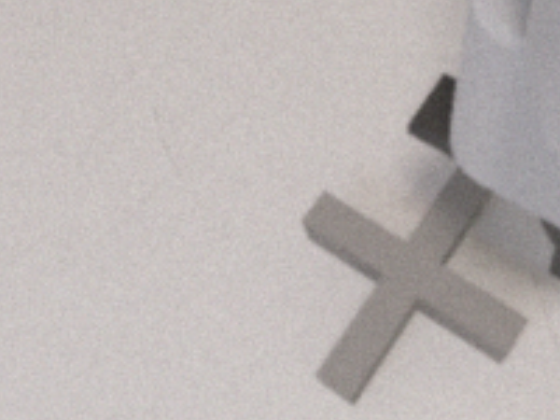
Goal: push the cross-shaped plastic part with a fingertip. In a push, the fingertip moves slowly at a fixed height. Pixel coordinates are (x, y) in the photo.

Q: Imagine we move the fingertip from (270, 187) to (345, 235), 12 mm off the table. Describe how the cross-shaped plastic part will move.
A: It slides along with almost no turn.
